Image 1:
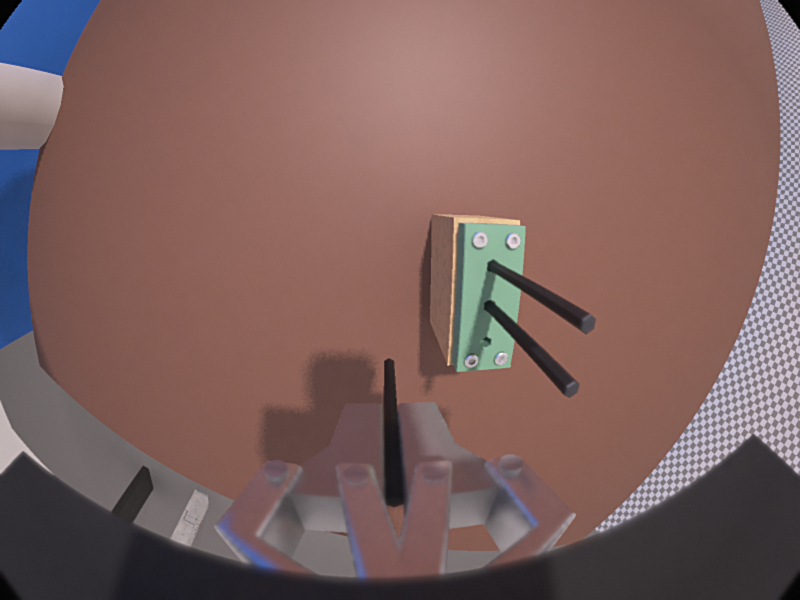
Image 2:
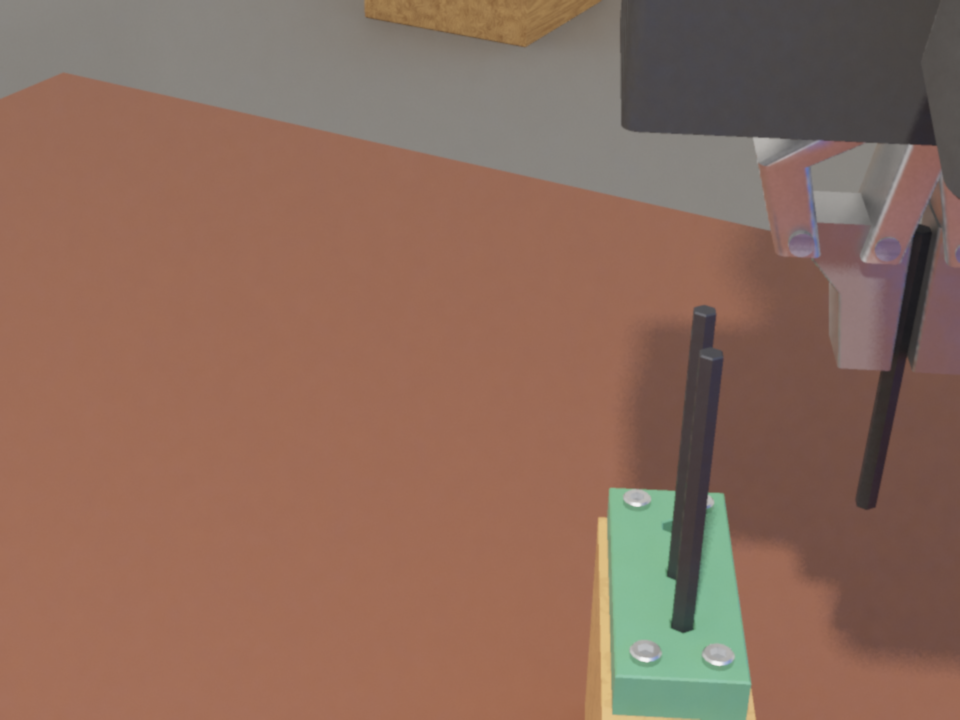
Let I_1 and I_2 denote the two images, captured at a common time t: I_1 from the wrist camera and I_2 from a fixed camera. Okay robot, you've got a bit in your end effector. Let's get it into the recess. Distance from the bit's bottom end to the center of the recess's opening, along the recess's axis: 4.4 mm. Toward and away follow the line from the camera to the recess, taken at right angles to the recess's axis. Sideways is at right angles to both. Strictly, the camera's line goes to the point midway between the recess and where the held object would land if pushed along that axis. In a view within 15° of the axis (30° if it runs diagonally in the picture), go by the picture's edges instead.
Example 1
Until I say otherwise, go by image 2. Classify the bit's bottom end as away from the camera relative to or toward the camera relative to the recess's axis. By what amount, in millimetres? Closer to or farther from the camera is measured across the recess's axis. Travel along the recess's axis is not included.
11.6 mm away
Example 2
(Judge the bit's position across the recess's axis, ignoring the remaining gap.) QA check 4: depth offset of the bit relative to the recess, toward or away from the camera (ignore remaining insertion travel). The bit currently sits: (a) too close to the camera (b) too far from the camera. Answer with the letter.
b
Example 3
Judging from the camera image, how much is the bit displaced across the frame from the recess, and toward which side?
37.0 mm toward the right
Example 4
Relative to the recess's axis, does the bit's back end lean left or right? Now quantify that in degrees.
1 degree right
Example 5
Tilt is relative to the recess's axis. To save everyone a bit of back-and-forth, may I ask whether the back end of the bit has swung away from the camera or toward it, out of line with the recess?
Toward
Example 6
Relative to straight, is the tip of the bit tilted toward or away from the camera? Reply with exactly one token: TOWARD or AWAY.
AWAY
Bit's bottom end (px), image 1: (389, 363)
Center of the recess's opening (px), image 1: (486, 342)
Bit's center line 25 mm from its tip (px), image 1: (390, 400)
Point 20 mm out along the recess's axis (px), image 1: (504, 367)
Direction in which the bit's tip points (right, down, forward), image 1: [-0.05, -0.25, 0.97]
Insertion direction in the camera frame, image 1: [-0.06, -0.30, 0.95]
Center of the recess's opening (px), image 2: (673, 526)
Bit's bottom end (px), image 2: (865, 504)
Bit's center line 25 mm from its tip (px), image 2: (885, 401)
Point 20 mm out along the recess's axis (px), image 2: (681, 442)
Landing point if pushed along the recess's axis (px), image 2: (862, 522)
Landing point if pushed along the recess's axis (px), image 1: (388, 357)
